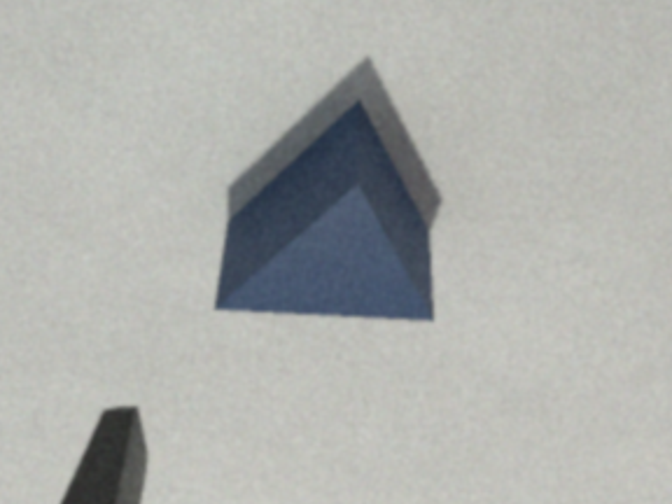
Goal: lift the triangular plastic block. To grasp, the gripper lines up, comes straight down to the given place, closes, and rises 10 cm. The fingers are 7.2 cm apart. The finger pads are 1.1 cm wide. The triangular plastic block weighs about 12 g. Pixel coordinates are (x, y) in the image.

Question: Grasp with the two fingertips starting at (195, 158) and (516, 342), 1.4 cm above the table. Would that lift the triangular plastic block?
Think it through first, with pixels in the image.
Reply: Way in: clear.
The fingers overlap it by 0.9 cm from their tips.
Width at the pads: 3.0 cm
Once gripped, the pads press on it head-on.
Weight: about 12 g
Center of mass: (336, 228), 0.5 cm horizontally from the middle of where it's gripped
The pads can hold that.
Answer: Yes
